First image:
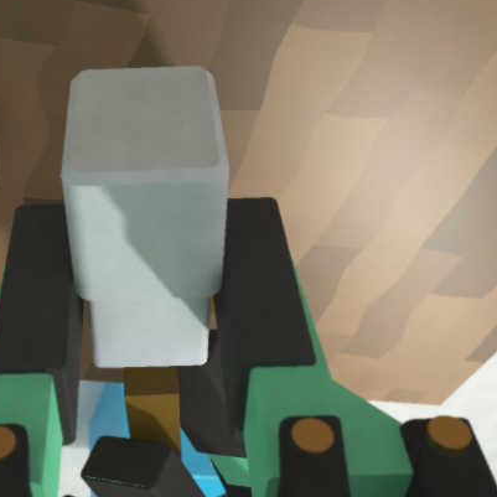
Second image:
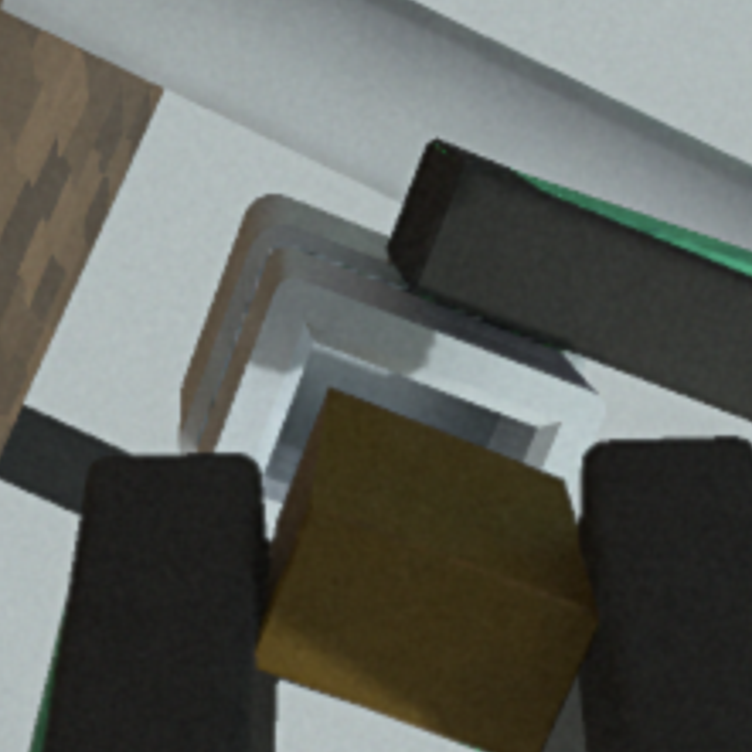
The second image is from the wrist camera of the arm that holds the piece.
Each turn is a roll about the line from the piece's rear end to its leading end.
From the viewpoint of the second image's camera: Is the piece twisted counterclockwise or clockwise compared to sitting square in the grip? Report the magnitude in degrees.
24° clockwise
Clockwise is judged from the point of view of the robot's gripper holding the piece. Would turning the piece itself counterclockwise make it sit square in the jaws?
Yes
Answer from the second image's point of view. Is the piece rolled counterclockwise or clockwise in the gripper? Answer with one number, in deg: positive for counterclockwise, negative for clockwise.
-24
